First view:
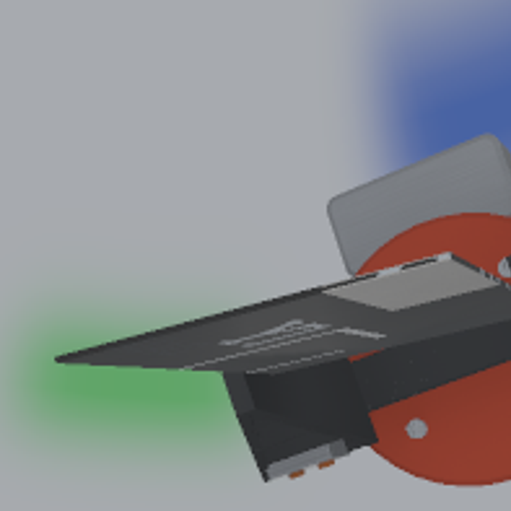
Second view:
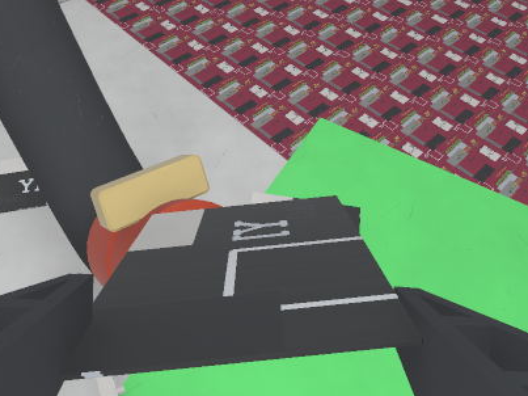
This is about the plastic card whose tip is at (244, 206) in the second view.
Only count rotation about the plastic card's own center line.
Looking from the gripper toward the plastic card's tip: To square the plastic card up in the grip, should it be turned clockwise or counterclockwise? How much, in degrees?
clockwise, 8.4°
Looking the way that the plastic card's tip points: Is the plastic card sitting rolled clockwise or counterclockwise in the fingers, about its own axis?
counterclockwise
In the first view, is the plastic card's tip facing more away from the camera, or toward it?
toward
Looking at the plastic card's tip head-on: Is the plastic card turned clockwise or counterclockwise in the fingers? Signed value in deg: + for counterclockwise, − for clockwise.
-8.4
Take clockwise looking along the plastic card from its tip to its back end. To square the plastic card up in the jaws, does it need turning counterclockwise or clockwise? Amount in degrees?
counterclockwise, 8.4°
